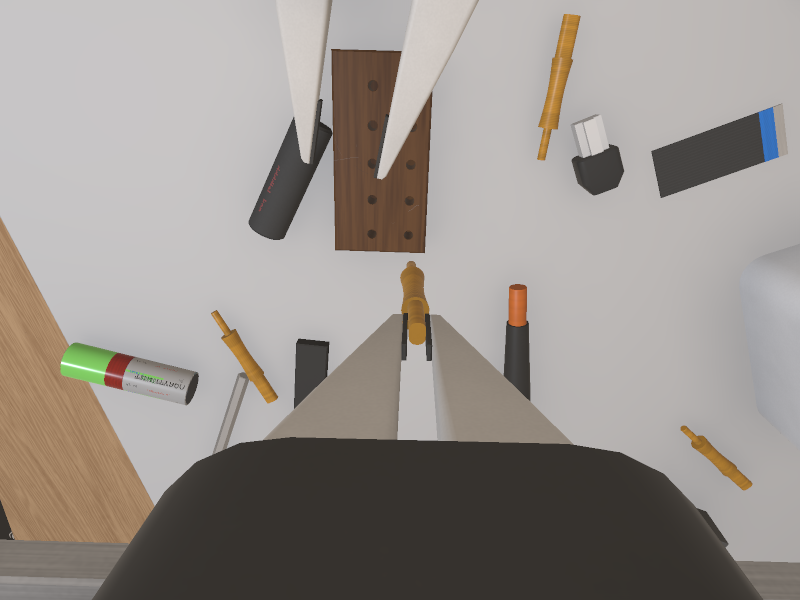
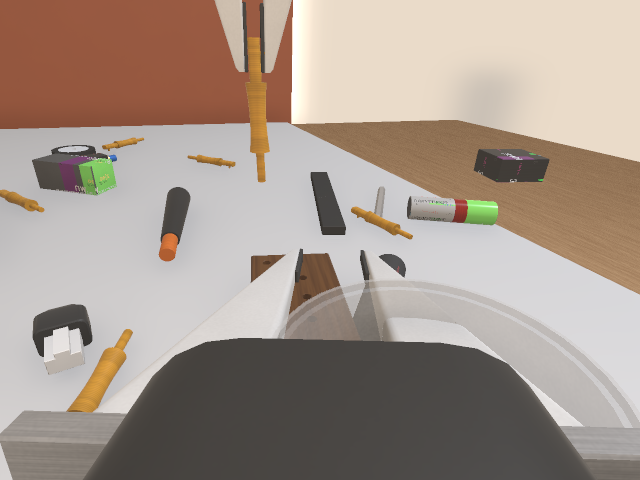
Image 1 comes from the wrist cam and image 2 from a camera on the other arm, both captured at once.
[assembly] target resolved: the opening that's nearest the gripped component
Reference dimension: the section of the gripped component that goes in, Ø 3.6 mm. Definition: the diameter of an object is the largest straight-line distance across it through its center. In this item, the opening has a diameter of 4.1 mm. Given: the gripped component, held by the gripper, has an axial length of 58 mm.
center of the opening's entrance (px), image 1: (408, 235)
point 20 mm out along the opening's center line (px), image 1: (408, 247)
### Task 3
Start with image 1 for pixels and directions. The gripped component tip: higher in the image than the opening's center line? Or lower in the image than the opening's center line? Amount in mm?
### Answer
lower, 0.2 mm
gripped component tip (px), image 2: (261, 181)
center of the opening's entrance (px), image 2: (266, 262)
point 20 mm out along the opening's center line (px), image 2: (265, 226)
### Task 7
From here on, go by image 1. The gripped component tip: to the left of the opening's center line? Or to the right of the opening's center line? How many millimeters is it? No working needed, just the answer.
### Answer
right, 1.5 mm
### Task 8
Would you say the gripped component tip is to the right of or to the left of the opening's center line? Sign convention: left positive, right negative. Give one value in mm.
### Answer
-1.5
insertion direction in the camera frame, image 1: [0.03, -0.37, 0.93]
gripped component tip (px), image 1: (411, 265)
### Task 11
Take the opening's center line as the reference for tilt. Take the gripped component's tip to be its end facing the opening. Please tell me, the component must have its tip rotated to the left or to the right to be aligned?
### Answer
To the right.
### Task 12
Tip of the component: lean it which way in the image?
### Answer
Right
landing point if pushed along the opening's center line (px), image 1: (411, 235)
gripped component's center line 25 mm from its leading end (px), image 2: (258, 125)
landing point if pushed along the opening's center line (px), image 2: (263, 262)
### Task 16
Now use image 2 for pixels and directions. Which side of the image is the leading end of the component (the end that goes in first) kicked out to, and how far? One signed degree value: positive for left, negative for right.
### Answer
-2°
